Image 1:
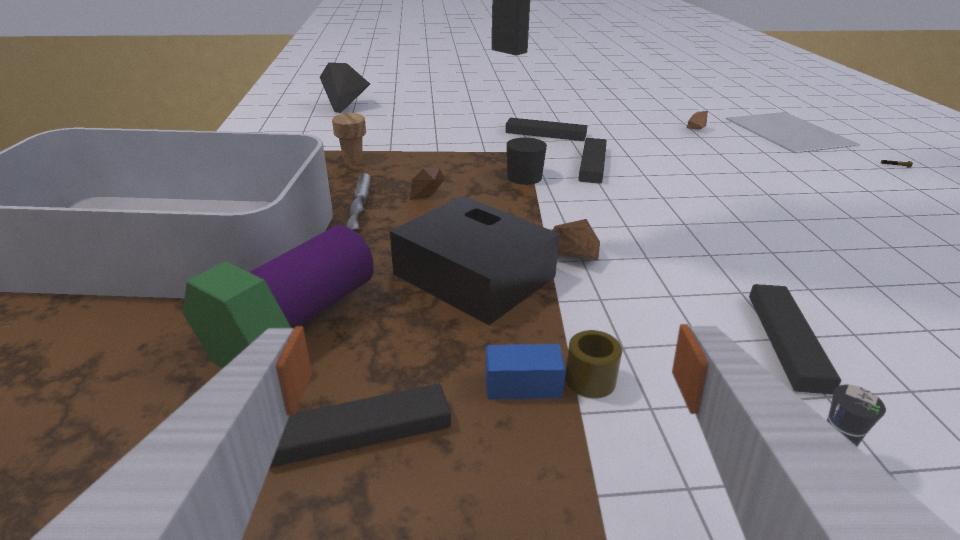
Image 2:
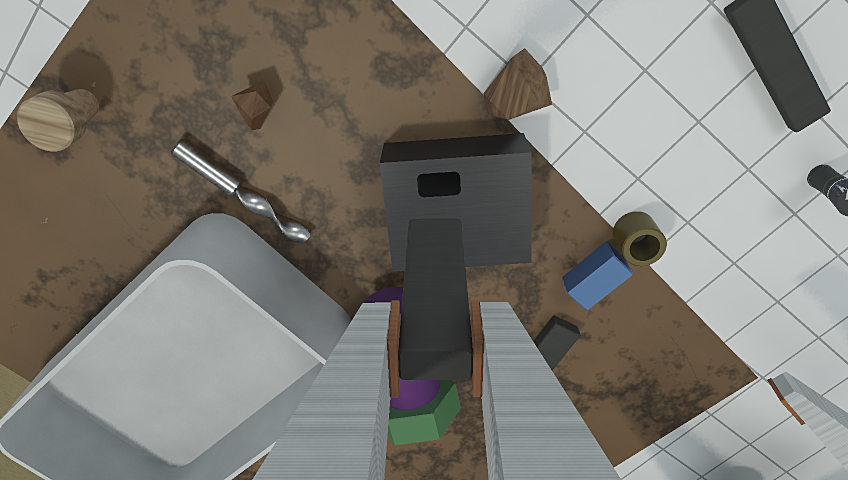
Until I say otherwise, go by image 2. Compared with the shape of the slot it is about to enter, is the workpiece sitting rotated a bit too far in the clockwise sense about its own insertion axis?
Yes
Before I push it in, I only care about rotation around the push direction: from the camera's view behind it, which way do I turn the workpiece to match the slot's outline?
Counterclockwise
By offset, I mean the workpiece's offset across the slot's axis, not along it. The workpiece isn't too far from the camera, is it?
No, it isn't.
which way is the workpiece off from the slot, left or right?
left
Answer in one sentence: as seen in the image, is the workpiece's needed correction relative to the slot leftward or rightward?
Its needed correction is rightward.
